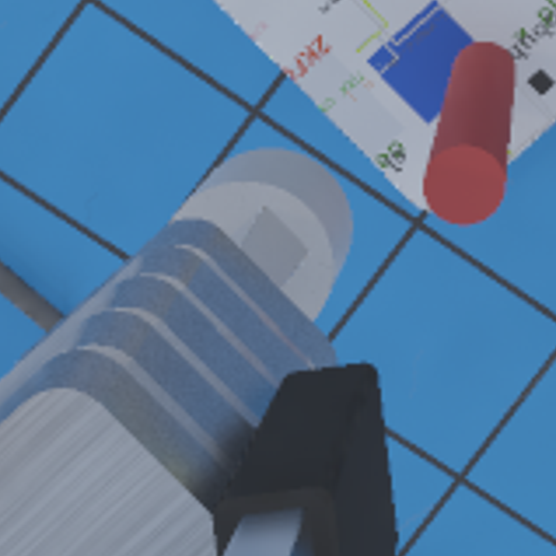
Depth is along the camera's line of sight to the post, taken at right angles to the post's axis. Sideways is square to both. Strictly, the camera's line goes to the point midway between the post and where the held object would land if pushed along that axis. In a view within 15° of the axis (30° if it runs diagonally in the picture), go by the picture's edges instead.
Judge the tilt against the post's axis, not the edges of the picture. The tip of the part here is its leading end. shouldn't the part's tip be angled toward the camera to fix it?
yes
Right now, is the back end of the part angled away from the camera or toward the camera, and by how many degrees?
Toward the camera, 2 degrees
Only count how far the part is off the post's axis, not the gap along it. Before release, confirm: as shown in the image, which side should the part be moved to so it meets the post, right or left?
Right
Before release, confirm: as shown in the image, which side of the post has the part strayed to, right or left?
Left
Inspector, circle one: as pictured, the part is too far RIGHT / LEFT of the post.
Left
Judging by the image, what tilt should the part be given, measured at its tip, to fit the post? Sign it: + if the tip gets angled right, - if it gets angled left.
-2°
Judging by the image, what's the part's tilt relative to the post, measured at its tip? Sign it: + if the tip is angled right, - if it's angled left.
2°
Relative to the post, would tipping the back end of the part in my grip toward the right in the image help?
Yes
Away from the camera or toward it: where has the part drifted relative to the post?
Away from it
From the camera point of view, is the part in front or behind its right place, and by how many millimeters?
Behind, 11.5 mm
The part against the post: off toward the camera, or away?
away
